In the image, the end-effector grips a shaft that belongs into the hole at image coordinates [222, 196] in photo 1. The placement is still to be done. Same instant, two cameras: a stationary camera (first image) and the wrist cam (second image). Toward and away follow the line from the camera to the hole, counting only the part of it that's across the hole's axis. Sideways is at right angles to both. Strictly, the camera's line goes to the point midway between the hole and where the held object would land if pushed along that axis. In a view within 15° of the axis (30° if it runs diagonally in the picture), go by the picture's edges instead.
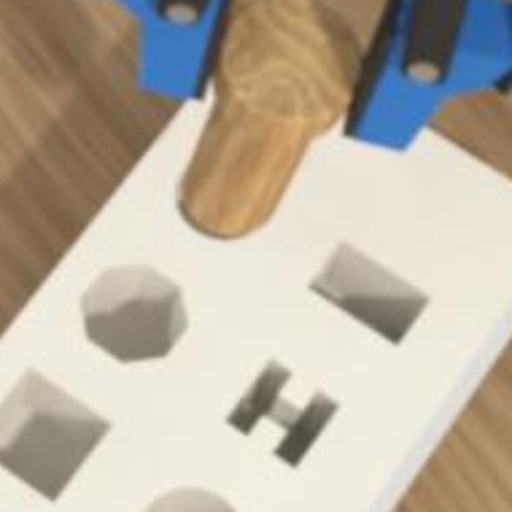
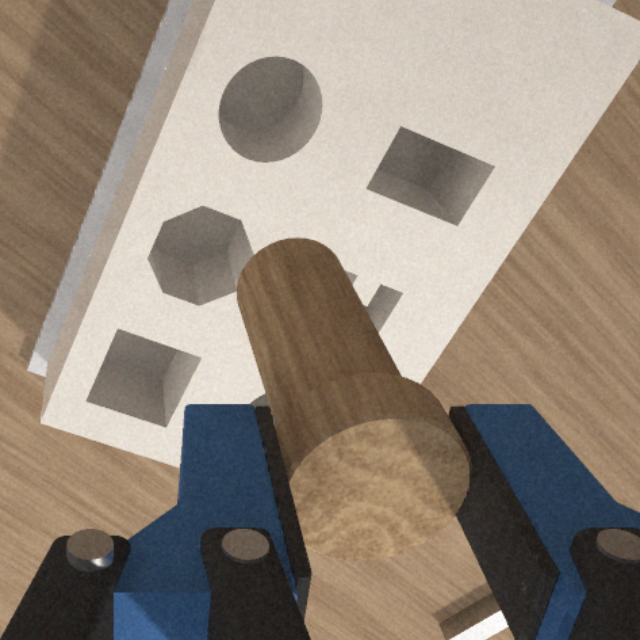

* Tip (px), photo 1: [230, 190]
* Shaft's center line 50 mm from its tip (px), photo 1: [289, 63]
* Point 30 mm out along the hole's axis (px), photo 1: [246, 126]
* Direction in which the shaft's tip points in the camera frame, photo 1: [-0.05, 0.32, 0.95]
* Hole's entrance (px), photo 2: [270, 111]
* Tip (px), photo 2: [290, 288]
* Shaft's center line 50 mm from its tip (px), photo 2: [370, 479]
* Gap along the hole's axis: 38.3 mm
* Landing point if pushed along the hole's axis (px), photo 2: [259, 204]
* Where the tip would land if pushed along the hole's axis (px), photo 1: [201, 275]

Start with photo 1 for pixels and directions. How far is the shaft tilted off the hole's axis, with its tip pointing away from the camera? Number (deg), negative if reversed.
2

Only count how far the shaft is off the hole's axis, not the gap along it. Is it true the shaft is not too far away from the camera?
Yes

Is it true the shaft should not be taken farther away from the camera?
No

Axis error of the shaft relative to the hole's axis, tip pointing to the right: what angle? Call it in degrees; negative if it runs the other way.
-3

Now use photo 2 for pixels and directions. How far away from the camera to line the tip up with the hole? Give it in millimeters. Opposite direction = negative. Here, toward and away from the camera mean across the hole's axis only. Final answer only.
-15.9

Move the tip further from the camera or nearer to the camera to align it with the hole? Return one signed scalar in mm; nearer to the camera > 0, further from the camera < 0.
15.9
